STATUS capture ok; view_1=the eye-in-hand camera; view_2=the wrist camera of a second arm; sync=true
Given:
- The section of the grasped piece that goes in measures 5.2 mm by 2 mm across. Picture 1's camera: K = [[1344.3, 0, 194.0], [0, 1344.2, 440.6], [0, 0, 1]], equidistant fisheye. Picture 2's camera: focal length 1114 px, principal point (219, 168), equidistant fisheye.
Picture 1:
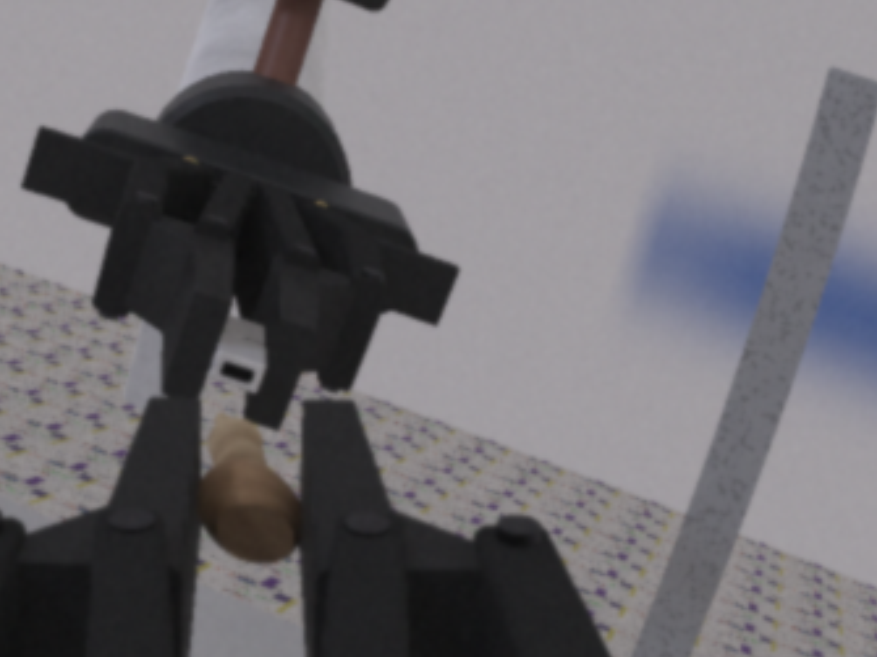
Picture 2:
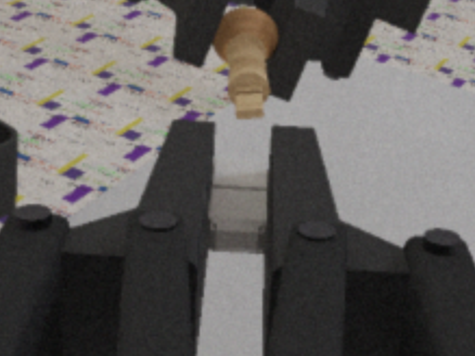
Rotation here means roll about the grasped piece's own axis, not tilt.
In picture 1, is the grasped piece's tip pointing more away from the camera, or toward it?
away

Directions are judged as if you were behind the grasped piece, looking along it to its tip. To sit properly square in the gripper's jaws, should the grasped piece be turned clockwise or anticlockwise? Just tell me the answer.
anticlockwise

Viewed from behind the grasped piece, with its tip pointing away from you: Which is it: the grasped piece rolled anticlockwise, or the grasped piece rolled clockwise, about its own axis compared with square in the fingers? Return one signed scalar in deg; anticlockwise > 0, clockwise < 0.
-26.0
